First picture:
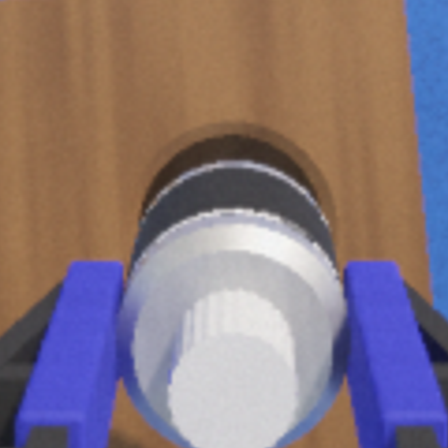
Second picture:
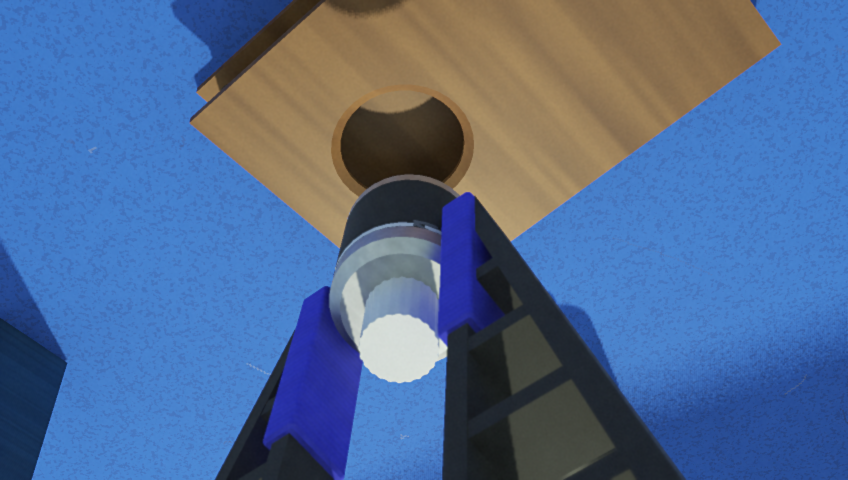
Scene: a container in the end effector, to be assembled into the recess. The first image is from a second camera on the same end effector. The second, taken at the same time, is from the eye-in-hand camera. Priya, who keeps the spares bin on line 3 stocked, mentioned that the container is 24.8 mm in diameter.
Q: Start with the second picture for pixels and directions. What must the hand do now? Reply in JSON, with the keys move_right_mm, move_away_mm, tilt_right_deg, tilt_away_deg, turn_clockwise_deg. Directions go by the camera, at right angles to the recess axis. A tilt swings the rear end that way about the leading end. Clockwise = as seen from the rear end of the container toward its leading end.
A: {"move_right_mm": 0.3, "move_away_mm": 0.4, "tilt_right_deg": 5, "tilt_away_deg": 10, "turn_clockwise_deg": 0}
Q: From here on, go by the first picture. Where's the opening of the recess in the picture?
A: (231, 230)
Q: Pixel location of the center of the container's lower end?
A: (233, 256)
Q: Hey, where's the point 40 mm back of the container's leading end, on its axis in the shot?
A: (233, 384)
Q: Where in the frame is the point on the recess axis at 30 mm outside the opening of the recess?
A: (233, 251)
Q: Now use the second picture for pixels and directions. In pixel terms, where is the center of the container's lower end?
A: (411, 230)
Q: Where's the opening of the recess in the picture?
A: (402, 149)
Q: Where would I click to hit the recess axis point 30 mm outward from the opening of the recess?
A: (412, 227)
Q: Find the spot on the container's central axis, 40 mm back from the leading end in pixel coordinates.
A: (399, 340)
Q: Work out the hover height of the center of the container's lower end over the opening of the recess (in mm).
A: 31.4 mm
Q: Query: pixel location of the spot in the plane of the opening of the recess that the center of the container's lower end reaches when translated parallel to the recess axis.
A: (401, 147)
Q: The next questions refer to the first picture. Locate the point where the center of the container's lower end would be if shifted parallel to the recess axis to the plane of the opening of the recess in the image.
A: (231, 234)
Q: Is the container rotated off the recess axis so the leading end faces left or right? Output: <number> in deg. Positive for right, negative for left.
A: 1
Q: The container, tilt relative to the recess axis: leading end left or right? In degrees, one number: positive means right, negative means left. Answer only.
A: 1
